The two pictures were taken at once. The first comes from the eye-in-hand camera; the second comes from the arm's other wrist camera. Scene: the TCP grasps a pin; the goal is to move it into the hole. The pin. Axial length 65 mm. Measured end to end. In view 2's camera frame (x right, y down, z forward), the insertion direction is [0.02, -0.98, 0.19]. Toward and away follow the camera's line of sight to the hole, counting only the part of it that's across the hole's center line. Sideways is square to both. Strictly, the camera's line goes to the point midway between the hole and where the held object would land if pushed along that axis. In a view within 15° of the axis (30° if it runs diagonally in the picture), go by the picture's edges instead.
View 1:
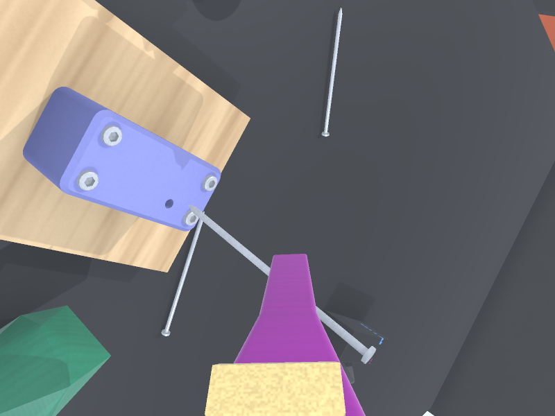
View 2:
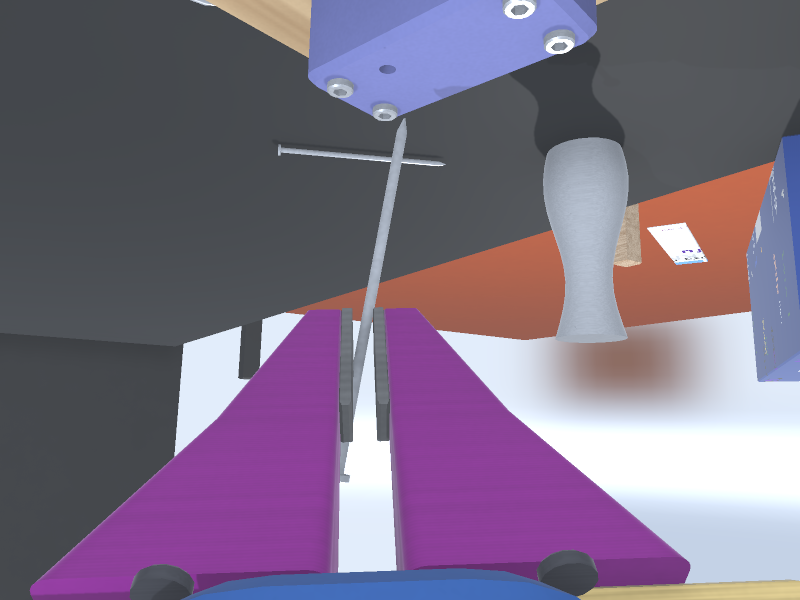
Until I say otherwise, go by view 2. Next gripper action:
Swing the pin's back end 9 degrees right, pivoting on its tip. Move the pin 0.3 cm left and 0.1 cm to the near side. Then push it straight in.
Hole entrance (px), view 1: (169, 203)
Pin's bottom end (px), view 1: (188, 204)
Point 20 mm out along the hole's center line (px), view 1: (210, 231)
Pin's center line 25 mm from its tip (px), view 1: (246, 253)
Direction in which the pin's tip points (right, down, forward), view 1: [-0.71, -0.52, 0.48]
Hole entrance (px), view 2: (387, 69)
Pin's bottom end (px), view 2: (404, 118)
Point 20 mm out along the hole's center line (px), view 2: (385, 171)
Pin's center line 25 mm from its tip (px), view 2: (380, 247)
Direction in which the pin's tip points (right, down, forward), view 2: [0.18, -0.97, 0.19]
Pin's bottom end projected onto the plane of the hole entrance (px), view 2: (405, 73)
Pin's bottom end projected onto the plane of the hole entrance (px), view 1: (170, 193)
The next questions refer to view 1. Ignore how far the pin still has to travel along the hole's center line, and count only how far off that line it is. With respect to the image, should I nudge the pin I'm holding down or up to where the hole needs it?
down
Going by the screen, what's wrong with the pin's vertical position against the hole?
It's high
